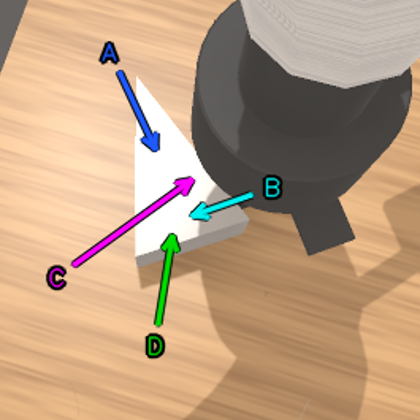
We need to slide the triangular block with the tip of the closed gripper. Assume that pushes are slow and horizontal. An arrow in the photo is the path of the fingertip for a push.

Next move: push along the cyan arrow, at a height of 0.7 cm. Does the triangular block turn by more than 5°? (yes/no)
yes
